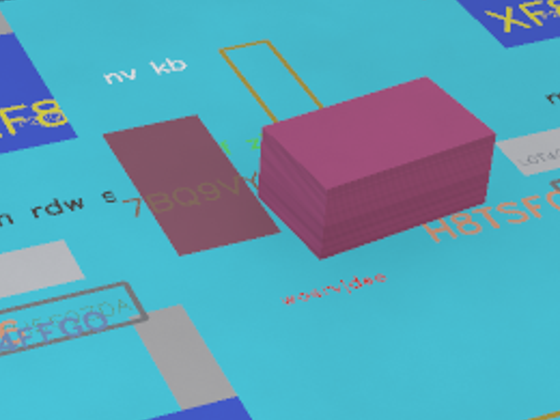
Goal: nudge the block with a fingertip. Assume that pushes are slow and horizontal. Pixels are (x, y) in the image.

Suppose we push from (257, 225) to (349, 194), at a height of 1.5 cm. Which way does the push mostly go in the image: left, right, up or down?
right

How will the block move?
It slides, and turns counterclockwise by about 15° (seen from above).
